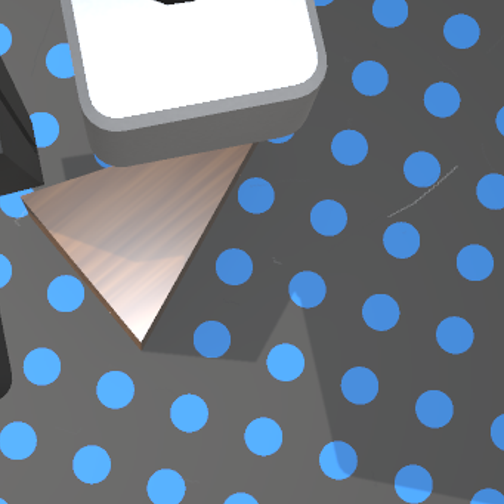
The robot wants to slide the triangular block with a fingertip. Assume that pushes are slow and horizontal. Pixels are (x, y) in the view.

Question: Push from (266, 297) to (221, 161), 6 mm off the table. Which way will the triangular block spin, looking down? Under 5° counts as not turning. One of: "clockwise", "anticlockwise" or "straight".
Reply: anticlockwise

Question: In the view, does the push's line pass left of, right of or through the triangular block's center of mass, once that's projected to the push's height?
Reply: Right of it

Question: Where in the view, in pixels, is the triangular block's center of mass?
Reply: (143, 226)

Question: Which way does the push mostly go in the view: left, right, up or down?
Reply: up
